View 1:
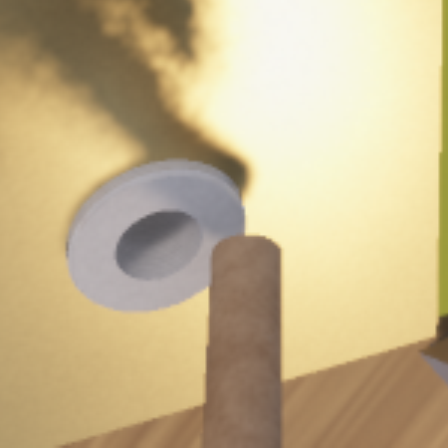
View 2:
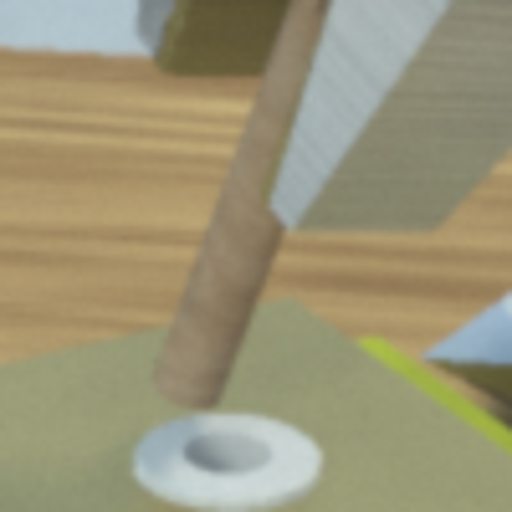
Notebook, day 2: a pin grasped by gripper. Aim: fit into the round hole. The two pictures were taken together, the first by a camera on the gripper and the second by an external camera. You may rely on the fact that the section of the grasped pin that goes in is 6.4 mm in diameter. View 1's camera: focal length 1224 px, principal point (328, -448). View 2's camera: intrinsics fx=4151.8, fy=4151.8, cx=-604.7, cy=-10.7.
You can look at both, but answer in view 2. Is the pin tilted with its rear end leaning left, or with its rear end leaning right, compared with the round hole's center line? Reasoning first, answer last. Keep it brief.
Tip at (186, 387)
20 mm back along its center line: (254, 207)
If it were straight, that would be at (186, 185)
The difference has a component of 67.3 px right
At about 11.52 px/mm, that's 67.3 / 11.52 = 5.8 mm
Its rear end leans asin(5.8 / 20) = 17° that way, so its tip points left
Answer: Right

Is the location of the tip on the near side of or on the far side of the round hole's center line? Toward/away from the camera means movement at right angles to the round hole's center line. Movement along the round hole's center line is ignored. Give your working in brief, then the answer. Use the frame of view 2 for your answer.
View 2: tip at (186, 387), round hole at (227, 453)
View 1: tip at (247, 254), round hole at (159, 245)
Let g be the gap along the axis, d the offset away from view 2's camera, and s the offset to the right in view 2
s ≈ -3.7 mm
In view 2 it looks 5.8 mm out along the axis: 0.89 g + 0.46 d = 5.8
In view 1 it looks 7.4 mm across the axis (right is positive): 0.82 d - 0.57 s = 7.4
Solving: g = 3.2 mm, d = 6.5 mm
Answer: Far side

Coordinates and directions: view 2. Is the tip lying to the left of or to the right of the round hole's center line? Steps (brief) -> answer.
Tip at (186, 387), round hole at (227, 453)
Gap along the axis ≈ 3.2 mm
Pushed straight in, it lands at (186, 419)
Its miss has a component of 41.3 px left
Scale that way ≈ 11.31 px/mm
Offset = 41.3 / 11.31 = 3.7 mm
Answer: Left

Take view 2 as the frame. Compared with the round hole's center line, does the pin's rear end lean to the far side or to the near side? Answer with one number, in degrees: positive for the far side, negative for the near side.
-7
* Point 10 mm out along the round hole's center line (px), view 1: (177, 345)
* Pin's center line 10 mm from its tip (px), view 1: (244, 375)
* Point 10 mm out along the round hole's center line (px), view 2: (228, 352)
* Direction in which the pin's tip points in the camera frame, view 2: [-0.20, 0.84, 0.50]
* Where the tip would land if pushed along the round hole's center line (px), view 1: (239, 225)

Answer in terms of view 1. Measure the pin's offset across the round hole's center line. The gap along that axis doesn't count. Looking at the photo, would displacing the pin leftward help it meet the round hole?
Yes

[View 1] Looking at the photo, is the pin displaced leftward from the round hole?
No
